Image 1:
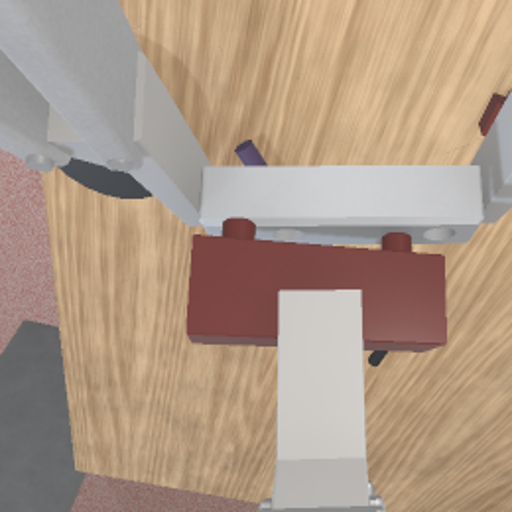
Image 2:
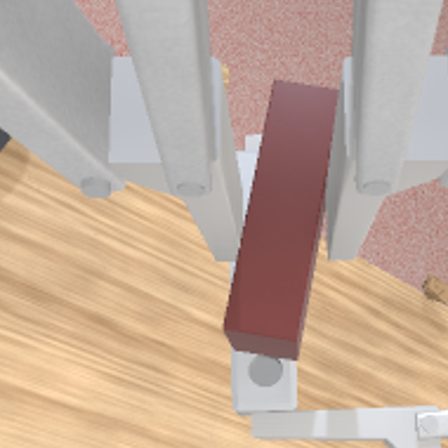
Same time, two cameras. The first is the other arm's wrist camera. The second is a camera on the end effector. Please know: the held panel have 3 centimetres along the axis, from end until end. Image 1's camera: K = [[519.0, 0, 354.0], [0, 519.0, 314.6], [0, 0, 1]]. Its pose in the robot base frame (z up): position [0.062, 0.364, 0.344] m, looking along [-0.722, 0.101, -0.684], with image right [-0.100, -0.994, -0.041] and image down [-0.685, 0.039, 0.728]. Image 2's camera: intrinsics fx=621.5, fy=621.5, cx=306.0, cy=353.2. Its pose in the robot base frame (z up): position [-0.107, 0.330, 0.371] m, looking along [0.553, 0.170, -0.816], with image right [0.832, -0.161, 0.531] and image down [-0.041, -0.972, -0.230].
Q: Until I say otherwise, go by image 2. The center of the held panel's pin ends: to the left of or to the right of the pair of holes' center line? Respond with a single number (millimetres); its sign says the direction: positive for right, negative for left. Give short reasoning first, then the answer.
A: Leading end at x=288, y=251, pair of holes at x=263, y=295
Gap along the axis ≈ 1.2 mm
Pushed straight in, it lands at x=288, y=253
Its miss has a component of 27.6 px right
Scale that way ≈ 3.71 px/mm
Offset = 27.6 / 3.71 = 7.4 mm
Answer: 7.4

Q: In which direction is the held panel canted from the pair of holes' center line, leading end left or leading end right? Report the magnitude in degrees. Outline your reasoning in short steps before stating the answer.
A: Leading end at x=288, y=251
20 mm back along its center line: x=286, y=221
If it were straight, that would be at x=288, y=223
The difference has a component of 2.2 px left
At about 4.21 px/mm, that's 2.2 / 4.21 = 0.5 mm
Its tail end leans asin(0.5 / 20) = 1° that way, so its leading end points right
Answer: 1° right

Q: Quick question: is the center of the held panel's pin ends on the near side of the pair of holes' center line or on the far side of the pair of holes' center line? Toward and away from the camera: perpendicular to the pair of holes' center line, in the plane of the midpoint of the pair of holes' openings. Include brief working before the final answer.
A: Image 2: leading end at x=288, y=251, pair of holes at x=263, y=295
Image 1: leading end at x=320, y=229, pair of holes at x=364, y=234
Let g be the gap along the axis, d the offset away from image 2's camera, and s the offset to the right in image 2
s ≈ 7.4 mm
In image 2 it looks 10.5 mm out along the axis: 0.27 g + 0.96 d - 0.08 s = 10.5
In image 1 it looks -1.6 mm out along the axis: 0.93 g - 0.36 s = -1.6
Solving: g = 1.1 mm, d = 11.2 mm
Answer: far side

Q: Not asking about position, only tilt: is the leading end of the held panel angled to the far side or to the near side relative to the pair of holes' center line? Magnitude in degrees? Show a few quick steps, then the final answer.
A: If it were straight, the held panel would be seen about 19° from end-on
It's seen about 21° from end-on
Its tail end leans 21 - 19 = 2° to the far side, so its leading end points to the near side
Answer: 2° to the near side

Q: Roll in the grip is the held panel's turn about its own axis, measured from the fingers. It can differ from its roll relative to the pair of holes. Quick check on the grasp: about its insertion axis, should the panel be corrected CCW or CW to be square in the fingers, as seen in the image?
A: CCW

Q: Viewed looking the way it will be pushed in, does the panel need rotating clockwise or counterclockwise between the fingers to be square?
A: counterclockwise

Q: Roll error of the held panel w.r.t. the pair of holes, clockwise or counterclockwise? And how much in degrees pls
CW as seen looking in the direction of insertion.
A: 12° clockwise
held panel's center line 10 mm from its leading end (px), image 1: x=319, y=267
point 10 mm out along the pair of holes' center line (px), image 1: x=365, y=270
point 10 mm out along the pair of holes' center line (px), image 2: x=262, y=284
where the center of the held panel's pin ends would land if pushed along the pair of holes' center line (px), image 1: x=320, y=225
